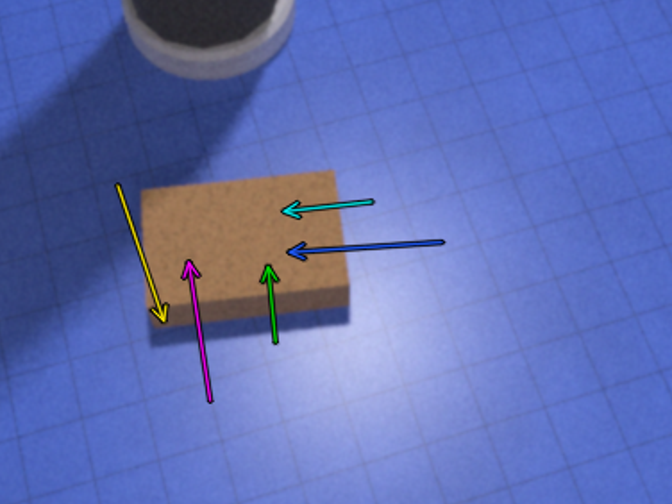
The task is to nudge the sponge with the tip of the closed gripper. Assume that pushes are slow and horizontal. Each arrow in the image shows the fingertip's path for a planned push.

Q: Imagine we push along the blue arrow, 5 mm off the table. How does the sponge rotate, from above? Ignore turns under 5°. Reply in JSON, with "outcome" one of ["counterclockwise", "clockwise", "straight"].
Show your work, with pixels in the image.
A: The push goes from [442, 242] to [289, 252].
In the image, it goes mostly left.
The center of mass is at [245, 248]. Projected to the push's height, it's at [246, 255].
The push's line passes through the center of mass.
Pushing left, through the center of mass, slides it with almost no turn.
Answer: {"outcome": "straight"}
